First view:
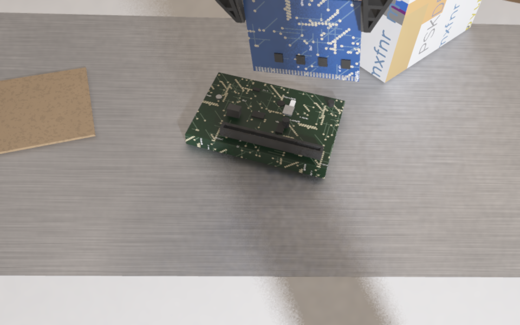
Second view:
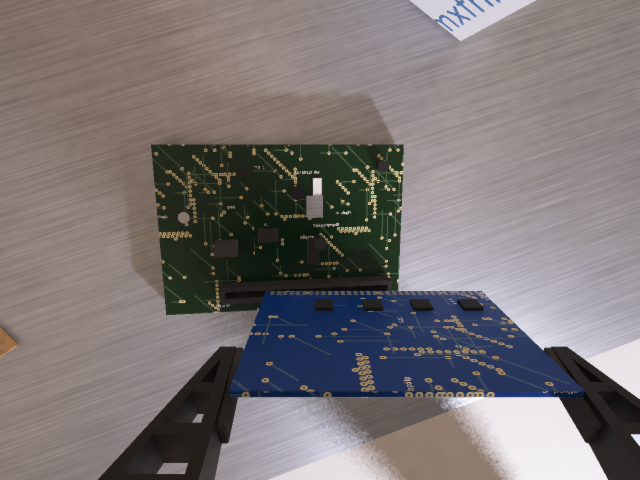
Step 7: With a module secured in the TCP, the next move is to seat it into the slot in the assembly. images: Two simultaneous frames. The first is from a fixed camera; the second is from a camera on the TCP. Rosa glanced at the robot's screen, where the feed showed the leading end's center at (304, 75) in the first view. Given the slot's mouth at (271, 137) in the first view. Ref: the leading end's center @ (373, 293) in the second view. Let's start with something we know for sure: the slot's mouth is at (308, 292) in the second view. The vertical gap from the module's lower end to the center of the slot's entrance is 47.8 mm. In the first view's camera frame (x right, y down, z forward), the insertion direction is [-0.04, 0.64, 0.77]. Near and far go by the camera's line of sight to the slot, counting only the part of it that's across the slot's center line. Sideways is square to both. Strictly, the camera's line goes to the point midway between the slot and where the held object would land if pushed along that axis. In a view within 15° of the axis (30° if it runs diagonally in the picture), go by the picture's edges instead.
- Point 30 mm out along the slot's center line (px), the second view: (318, 318)
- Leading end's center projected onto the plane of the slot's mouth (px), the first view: (297, 127)
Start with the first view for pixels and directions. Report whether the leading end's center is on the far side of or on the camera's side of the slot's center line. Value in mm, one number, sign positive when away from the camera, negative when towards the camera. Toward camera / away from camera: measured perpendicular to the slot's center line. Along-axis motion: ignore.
11.9
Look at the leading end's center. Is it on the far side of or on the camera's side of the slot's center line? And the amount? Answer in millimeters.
11.9 mm to the far side
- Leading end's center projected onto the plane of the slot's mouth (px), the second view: (344, 257)
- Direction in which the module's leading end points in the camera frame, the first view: [0.11, 0.64, 0.76]
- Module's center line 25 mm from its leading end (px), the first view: (303, 42)
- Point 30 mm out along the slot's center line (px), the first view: (273, 105)
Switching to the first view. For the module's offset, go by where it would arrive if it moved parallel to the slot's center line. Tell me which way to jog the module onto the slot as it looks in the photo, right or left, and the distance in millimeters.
Left, 17.8 millimeters
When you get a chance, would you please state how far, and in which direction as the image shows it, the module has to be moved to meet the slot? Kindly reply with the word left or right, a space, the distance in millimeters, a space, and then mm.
left 17.8 mm
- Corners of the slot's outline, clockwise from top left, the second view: (225, 292), (387, 284), (386, 291), (225, 299)
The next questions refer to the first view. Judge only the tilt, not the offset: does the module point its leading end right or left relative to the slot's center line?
Right
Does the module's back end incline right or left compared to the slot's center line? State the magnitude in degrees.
9 degrees left
